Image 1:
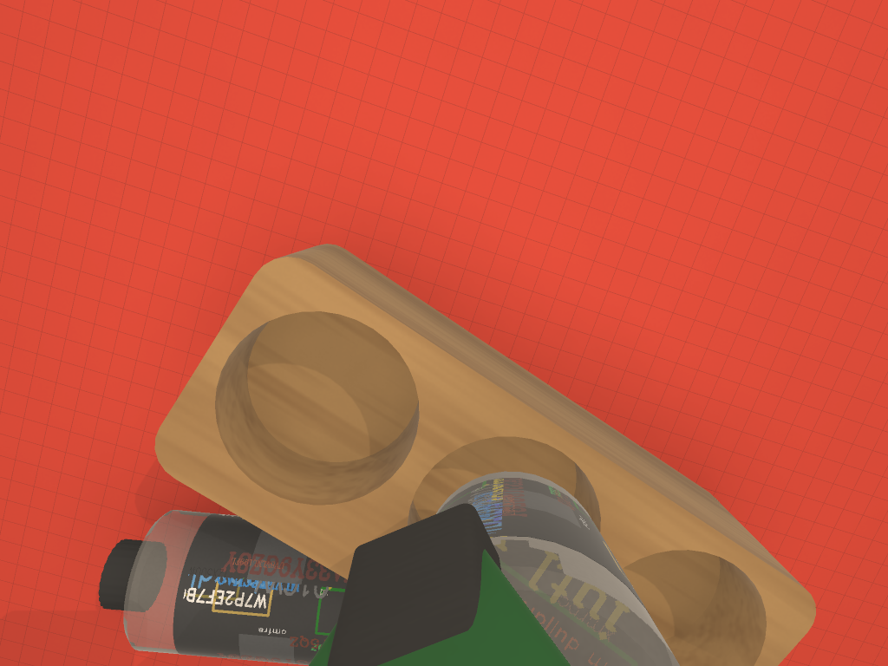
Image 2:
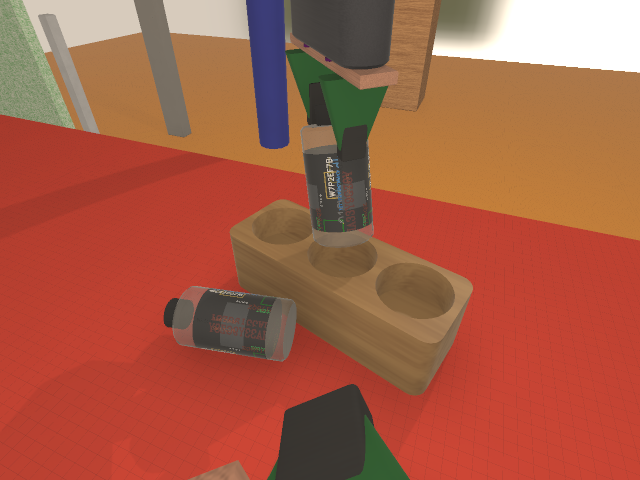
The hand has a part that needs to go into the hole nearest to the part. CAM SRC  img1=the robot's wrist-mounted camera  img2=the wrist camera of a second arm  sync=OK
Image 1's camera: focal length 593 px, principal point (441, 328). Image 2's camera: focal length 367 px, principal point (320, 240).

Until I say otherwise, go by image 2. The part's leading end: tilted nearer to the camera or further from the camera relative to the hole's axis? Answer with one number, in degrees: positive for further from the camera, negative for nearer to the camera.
-16
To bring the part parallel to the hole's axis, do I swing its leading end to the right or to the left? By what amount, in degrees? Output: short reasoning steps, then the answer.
Leading end at (343, 237)
50 mm back along its center line: (337, 166)
If it were straight, that would be at (346, 173)
The difference has a component of 10.5 px to the left
At about 1.56 px/mm, that's 10.5 / 1.56 = 6.7 mm
Its rear end leans asin(6.7 / 50) = 8° that way, so its leading end points to the right
So: left, 8 degrees
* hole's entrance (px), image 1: (504, 527)
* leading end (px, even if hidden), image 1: (512, 560)
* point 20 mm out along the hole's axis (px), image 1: (515, 573)
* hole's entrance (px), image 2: (342, 253)
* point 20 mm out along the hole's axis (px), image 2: (343, 231)
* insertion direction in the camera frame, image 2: [-0.01, 0.79, 0.61]
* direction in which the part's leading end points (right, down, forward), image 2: [0.11, 0.93, 0.36]
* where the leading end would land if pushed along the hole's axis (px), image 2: (342, 253)
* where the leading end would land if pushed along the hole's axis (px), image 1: (504, 527)
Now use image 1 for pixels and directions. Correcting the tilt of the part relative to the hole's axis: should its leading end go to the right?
no
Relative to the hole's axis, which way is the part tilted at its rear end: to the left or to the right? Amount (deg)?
left, 4 degrees
